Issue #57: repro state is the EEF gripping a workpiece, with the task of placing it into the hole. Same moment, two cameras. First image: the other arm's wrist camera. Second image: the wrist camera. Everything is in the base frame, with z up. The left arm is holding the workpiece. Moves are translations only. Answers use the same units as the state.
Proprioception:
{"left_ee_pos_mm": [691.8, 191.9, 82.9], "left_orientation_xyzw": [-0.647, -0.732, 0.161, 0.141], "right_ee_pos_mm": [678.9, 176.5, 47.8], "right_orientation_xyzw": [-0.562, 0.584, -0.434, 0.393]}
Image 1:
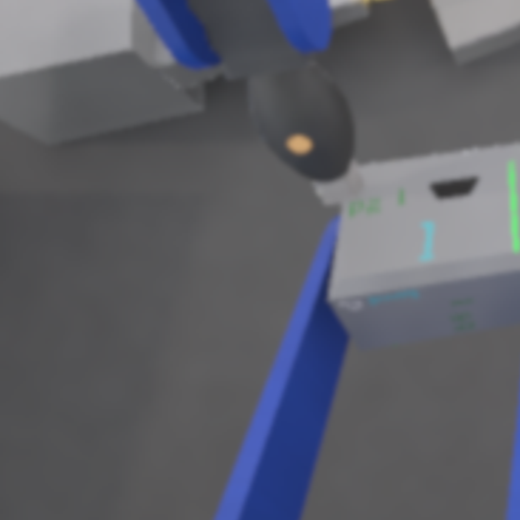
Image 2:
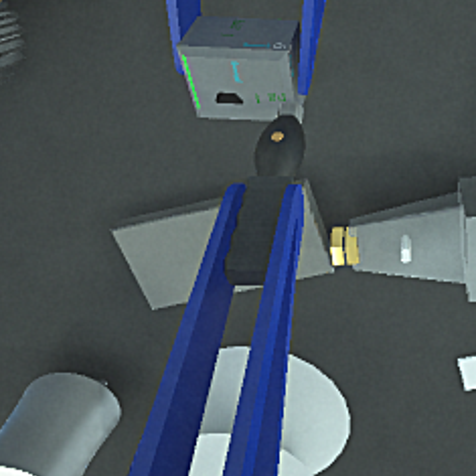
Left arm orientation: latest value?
[-0.647, -0.732, 0.161, 0.141]
